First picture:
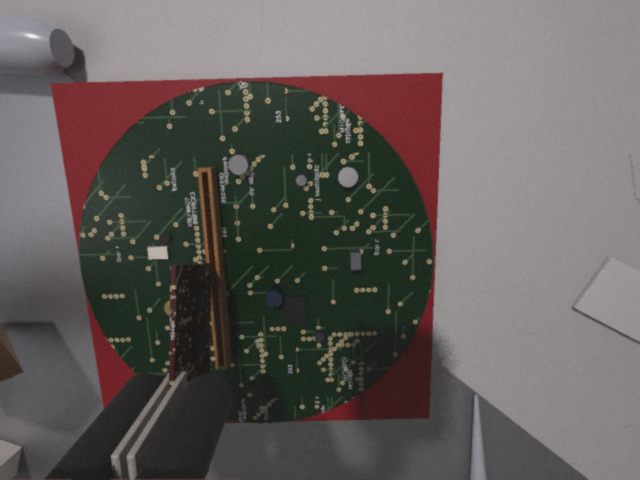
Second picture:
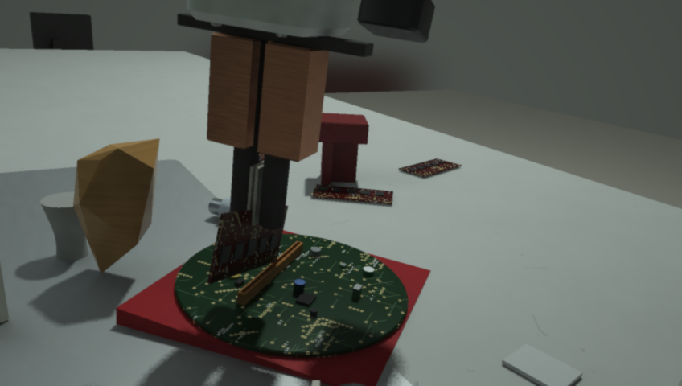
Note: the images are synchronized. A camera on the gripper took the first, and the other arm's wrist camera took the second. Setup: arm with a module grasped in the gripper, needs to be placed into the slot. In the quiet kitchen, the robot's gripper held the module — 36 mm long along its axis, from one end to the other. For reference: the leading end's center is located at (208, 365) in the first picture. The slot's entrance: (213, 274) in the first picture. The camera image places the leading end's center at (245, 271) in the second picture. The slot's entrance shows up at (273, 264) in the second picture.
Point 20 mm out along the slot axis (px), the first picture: (197, 292)
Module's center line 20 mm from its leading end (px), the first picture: (190, 383)
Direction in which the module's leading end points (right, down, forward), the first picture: [0.00, 0.04, 1.00]
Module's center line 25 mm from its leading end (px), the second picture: (254, 228)
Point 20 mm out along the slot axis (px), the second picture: (276, 235)
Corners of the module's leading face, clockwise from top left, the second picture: (208, 282), (273, 261), (275, 261), (211, 283)
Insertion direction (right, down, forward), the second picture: [-0.13, 0.93, 0.34]
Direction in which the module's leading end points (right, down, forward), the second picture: [-0.21, 0.97, 0.10]
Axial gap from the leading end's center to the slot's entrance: 10 mm
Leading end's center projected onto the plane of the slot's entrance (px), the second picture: (244, 286)
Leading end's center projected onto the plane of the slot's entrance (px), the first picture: (215, 352)
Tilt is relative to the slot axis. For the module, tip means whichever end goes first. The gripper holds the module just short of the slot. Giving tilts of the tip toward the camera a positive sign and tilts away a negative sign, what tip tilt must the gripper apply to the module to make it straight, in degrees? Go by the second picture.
-13°
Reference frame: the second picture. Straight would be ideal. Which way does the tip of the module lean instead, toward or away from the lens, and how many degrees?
Toward the lens, 13°
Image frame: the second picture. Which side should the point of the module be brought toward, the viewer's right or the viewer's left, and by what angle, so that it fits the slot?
The viewer's right, 7°
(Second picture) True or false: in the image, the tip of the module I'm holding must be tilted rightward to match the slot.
True
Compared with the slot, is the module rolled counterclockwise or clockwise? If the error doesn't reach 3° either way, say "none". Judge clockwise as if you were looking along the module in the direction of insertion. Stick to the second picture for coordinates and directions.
none
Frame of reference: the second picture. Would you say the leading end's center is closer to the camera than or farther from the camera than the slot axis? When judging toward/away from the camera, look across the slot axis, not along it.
Closer
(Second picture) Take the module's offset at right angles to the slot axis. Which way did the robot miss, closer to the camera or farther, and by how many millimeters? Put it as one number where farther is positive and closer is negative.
-28 mm
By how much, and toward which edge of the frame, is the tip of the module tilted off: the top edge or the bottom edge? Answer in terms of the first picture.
15° toward the bottom edge
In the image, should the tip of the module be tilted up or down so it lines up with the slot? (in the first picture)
up
